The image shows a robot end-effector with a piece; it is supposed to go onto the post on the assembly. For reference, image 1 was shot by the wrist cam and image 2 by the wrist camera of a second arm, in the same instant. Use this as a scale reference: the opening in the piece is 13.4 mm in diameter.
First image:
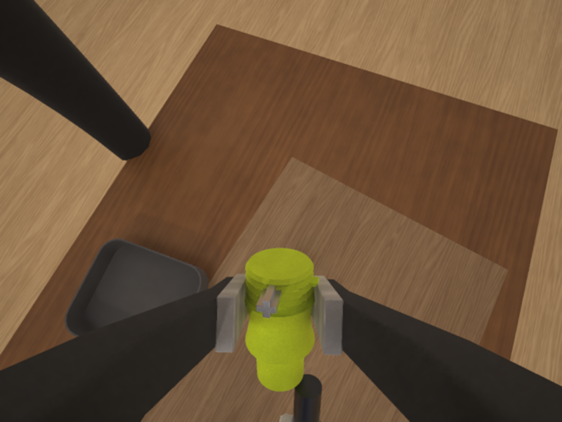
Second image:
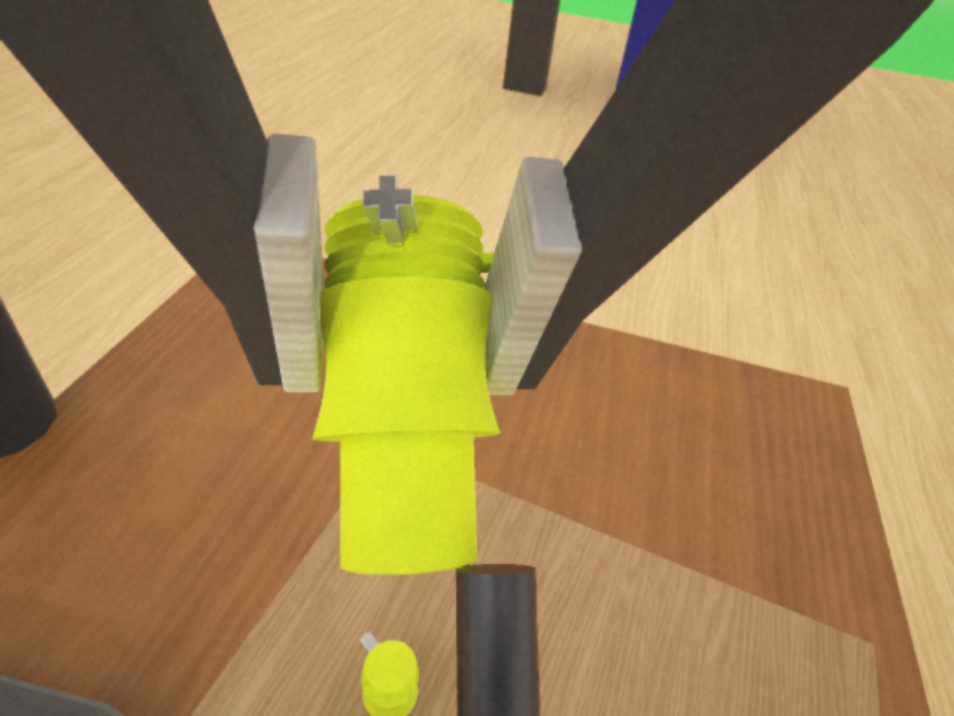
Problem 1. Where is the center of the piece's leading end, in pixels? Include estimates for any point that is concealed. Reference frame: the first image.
(280, 370)
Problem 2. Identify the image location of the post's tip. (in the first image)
(308, 385)
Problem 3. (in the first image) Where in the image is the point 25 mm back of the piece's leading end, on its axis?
(280, 327)
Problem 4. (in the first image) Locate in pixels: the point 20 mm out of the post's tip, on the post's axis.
(310, 349)
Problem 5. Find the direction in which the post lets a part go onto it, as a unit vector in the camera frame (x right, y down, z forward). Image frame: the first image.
[-0.02, 0.95, 0.31]
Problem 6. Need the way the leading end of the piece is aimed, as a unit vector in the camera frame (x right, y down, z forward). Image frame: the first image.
[0.01, 0.94, 0.33]
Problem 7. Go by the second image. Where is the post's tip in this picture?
(495, 568)
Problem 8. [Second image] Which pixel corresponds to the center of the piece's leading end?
(409, 563)
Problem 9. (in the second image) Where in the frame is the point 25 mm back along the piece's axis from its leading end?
(407, 409)
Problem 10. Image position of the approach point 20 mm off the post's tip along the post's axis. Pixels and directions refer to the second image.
(493, 438)
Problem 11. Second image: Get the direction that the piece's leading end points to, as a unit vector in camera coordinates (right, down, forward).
[0.04, 0.98, -0.18]
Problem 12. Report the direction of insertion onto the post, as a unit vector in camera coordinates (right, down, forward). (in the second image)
[0.01, 0.98, -0.20]
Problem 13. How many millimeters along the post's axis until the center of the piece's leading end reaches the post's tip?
0.5 mm
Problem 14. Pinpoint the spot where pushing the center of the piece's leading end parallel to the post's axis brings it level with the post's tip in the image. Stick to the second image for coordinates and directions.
(409, 566)
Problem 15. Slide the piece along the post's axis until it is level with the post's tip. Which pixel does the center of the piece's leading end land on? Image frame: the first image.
(280, 371)
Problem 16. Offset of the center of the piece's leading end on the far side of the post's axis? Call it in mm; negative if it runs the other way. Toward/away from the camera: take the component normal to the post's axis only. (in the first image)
6.4
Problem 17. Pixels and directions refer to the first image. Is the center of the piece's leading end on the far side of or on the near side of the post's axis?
Far side
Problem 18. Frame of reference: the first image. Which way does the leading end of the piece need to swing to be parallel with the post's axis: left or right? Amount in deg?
1° left
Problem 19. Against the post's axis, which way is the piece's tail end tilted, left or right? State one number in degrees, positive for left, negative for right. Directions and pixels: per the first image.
1
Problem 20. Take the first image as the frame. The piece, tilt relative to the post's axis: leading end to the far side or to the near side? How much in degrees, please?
1° to the far side
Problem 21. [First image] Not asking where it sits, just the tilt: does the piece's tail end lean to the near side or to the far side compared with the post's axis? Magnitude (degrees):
1° to the near side
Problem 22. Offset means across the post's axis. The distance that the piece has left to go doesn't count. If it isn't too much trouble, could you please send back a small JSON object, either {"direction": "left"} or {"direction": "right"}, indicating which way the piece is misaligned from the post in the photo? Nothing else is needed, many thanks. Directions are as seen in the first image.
{"direction": "left"}
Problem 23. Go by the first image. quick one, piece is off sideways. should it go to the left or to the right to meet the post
to the right
